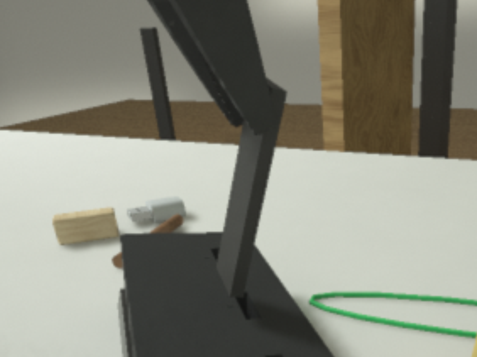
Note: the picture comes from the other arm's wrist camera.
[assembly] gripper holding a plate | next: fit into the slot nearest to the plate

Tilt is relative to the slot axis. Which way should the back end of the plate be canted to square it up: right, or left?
It should be canted left.

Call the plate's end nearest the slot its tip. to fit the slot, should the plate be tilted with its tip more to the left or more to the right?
right

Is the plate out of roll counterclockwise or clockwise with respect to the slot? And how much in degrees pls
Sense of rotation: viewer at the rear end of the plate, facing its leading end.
2 deg counterclockwise

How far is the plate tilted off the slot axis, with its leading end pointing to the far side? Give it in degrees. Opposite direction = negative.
2

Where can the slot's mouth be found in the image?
(246, 304)

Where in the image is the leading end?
(229, 282)

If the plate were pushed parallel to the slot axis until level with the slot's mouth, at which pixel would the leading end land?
(228, 304)

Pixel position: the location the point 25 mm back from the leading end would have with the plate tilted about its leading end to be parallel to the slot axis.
(229, 199)
